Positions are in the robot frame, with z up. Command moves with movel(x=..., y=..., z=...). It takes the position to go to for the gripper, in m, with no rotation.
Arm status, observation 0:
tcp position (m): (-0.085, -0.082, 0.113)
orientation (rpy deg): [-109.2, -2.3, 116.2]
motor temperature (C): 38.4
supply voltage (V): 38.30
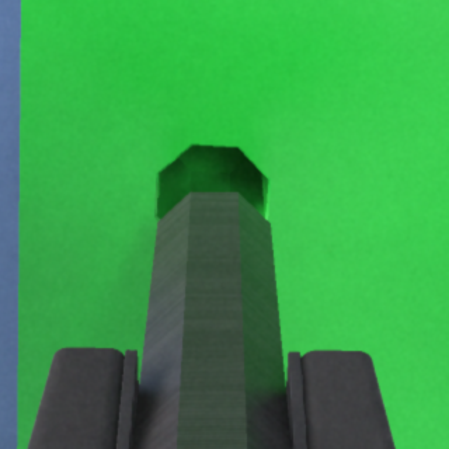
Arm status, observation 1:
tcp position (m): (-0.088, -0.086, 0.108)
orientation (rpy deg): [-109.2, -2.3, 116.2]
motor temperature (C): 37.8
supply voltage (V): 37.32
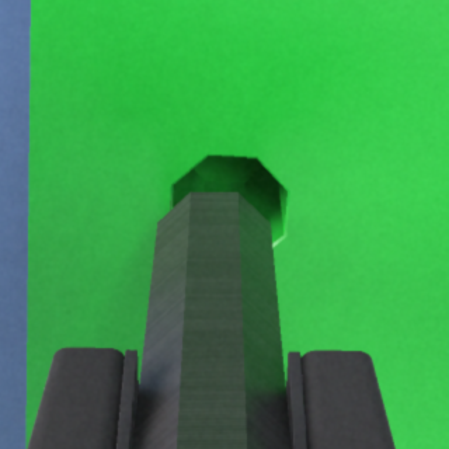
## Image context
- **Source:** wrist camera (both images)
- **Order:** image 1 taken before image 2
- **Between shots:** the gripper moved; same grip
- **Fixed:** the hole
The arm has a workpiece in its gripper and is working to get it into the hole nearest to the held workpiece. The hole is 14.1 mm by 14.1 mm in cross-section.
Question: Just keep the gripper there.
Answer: movel(x=-0.088, y=-0.086, z=0.108)
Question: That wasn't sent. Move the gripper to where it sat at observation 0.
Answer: movel(x=-0.085, y=-0.082, z=0.113)
